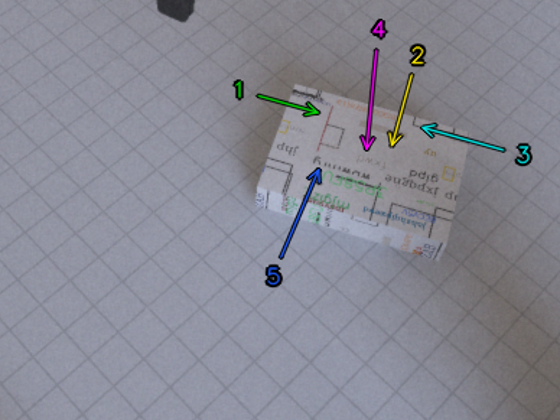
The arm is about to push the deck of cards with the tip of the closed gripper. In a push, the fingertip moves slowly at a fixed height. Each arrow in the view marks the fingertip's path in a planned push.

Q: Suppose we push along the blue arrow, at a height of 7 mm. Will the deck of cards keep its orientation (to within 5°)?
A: No.
